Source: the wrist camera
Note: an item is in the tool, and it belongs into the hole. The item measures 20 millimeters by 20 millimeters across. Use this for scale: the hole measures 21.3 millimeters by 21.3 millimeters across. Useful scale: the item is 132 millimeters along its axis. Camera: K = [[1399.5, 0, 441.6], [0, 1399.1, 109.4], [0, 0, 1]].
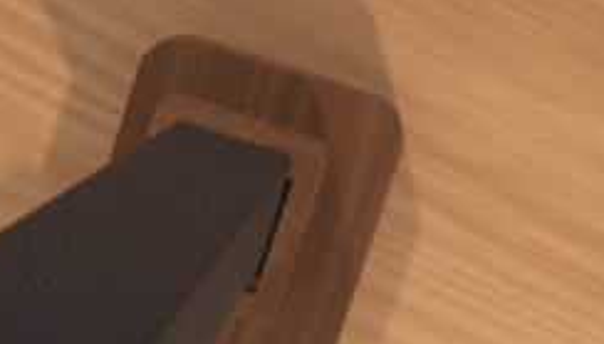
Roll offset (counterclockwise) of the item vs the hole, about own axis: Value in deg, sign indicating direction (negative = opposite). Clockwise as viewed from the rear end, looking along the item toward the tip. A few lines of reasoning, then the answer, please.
Across its tip, its midline runs from [157, 176] to [275, 213]
Matched to the hole, that would run from [157, 175] to [275, 214]
So it's rolled about 1° counterclockwise
=> 1
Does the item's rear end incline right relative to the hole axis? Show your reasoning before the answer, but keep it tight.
Tip at [216, 195]
50 mm back along its center line: [152, 262]
If it were straight, that would be at [177, 268]
The difference has a component of 25.8 px left
At about 8.01 px/mm, that's 25.8 / 8.01 = 3.2 mm
Its rear end leans asin(3.2 / 50) = 4° that way, so its tip points right
=> no
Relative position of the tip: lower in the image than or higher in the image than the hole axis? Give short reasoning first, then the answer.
Tip at [216, 195], hole at [214, 218]
Gap along the axis ≈ 12.0 mm
Pushed straight in, it lands at [223, 181]
Its miss has a component of 36.3 px up in the image
Scale that way ≈ 5.78 px/mm
Offset = 36.3 / 5.78 = 6.3 mm
=> higher
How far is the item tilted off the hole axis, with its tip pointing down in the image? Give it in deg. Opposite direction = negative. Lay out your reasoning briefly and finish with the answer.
Tip at [216, 195]
50 mm back along its center line: [152, 262]
If it were straight, that would be at [177, 268]
The difference has a component of 5.6 px up in the image
At about 7.75 px/mm, that's 5.6 / 7.75 = 0.7 mm
Its rear end leans asin(0.7 / 50) = 1° that way, so its tip points down in the image
=> 1
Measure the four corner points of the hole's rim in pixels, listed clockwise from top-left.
[173, 140], [293, 178], [255, 295], [135, 257]
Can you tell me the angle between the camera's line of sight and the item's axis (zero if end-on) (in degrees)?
13°
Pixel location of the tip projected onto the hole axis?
[207, 233]
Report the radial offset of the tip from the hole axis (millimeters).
6.5 mm
